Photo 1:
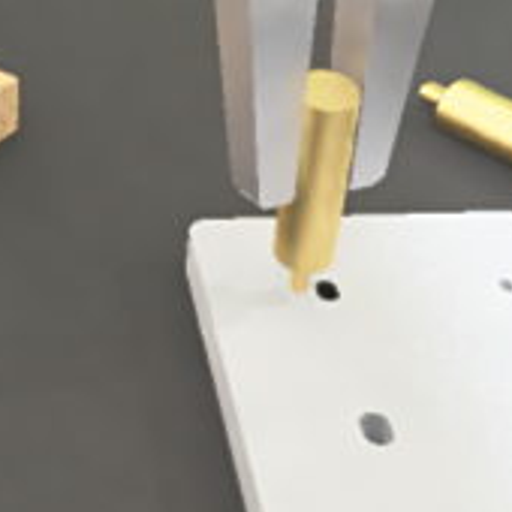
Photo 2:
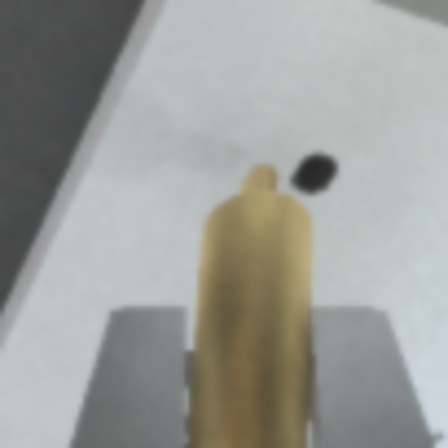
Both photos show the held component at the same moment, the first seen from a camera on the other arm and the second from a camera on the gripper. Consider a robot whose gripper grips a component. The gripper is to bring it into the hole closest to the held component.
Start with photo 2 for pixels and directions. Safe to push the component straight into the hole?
Not yet. Roll the component 3° counterclockwise, as seen from its rear end. Shift the component 5.1 mm right and 1.1 mm farther from the camera. Then push it straight in.
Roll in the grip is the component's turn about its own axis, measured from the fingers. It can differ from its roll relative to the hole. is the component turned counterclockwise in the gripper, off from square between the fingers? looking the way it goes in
no
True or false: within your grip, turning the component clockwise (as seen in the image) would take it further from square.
True
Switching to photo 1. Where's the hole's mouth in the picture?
[327, 290]
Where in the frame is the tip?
[298, 285]
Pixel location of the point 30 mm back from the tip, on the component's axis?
[322, 122]
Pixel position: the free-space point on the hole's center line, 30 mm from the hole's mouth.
[352, 129]
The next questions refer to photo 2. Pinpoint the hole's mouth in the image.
[314, 174]
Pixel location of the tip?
[259, 179]
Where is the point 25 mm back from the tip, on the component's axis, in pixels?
[249, 404]
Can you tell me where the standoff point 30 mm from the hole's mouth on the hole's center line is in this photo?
[310, 445]
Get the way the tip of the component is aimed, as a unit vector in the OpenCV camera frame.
[0.05, -0.78, 0.63]
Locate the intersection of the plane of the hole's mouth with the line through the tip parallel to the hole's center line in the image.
[259, 164]
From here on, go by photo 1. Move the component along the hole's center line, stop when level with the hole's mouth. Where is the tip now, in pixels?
[296, 295]
